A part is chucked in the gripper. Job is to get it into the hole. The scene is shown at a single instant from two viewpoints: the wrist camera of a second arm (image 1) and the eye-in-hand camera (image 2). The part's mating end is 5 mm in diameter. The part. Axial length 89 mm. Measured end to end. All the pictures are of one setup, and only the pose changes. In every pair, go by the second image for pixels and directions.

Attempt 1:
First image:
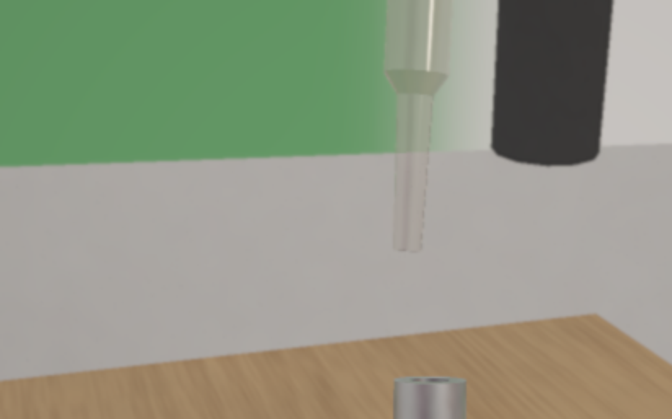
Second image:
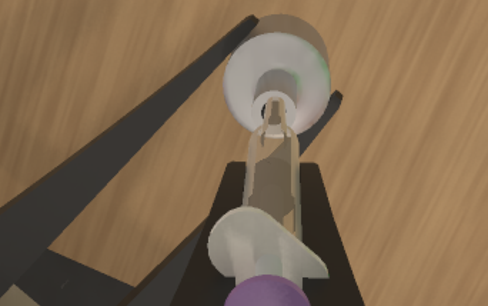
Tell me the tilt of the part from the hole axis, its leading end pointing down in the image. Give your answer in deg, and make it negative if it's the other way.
-3

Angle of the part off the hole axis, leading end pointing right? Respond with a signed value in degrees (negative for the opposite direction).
-1

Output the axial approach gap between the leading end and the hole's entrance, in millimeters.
17.8 mm

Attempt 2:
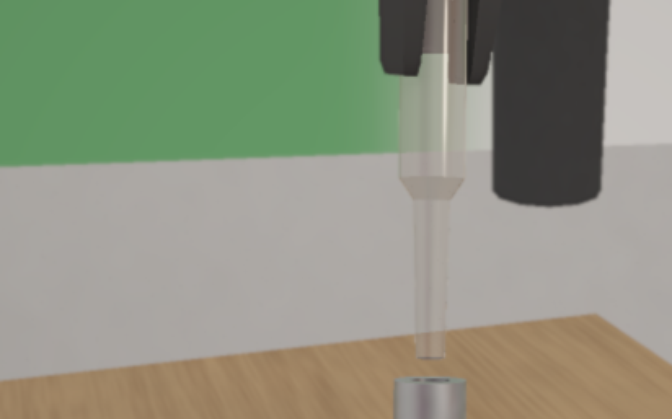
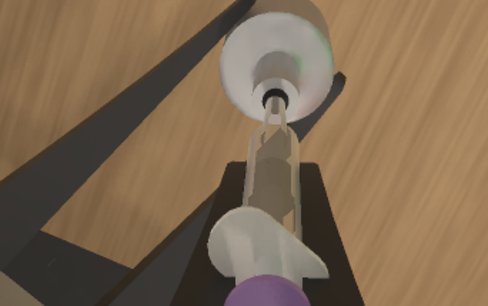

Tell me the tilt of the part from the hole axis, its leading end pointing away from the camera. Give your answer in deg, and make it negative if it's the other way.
0

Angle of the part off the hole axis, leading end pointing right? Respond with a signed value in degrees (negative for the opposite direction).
0

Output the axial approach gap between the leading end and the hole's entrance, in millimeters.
3.1 mm

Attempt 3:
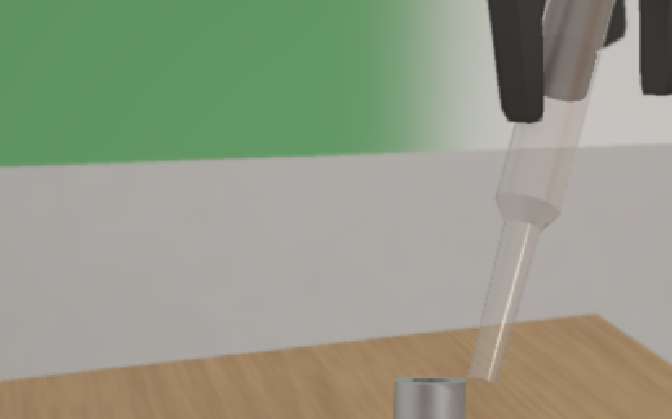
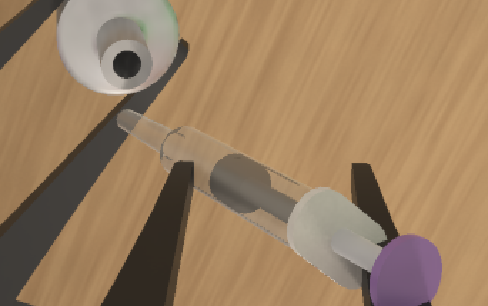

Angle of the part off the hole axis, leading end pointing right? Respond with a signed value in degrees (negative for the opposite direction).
-20

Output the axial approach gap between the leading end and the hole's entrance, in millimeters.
0.8 mm

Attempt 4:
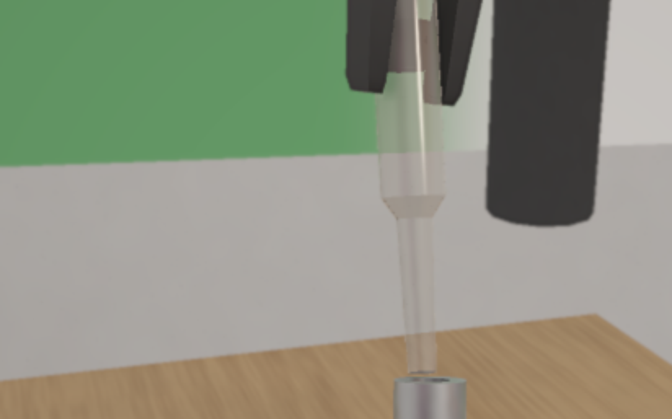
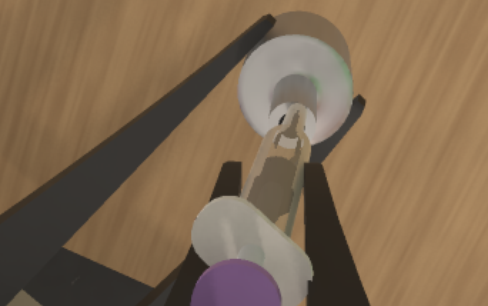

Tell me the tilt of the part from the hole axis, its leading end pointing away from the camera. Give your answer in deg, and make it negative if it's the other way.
+1

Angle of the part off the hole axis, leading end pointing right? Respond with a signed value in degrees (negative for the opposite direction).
+3

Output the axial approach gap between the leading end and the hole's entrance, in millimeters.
0.7 mm

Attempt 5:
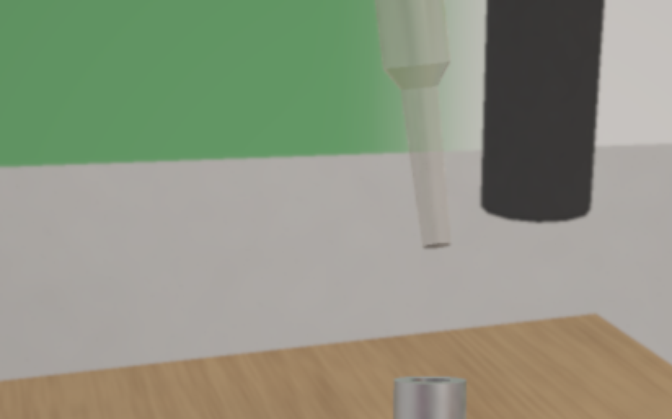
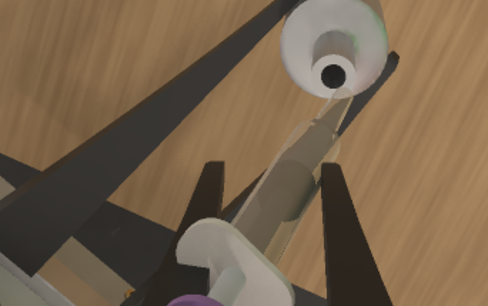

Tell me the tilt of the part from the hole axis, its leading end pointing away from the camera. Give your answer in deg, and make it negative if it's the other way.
-3

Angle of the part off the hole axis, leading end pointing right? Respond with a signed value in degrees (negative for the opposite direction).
+12

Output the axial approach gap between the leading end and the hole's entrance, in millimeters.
18.6 mm

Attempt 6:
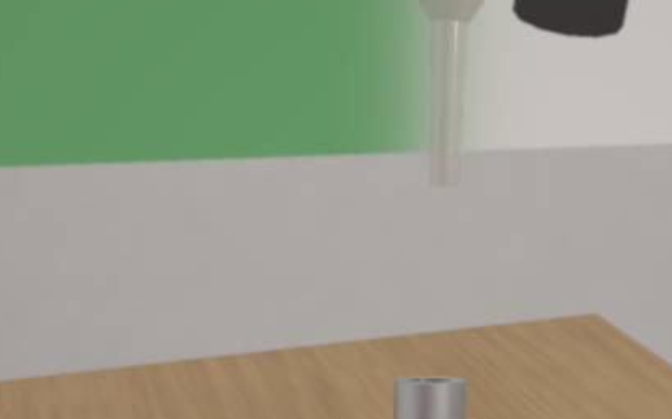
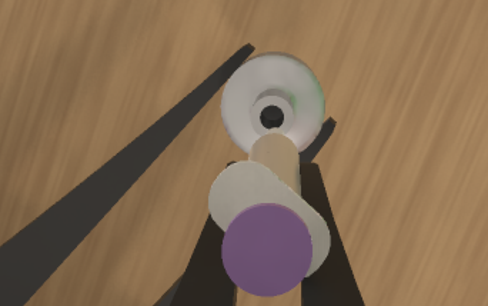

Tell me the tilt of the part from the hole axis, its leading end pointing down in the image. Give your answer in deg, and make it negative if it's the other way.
-2

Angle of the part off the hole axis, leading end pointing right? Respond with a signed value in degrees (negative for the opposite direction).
0

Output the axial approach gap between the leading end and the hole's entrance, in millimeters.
26.7 mm
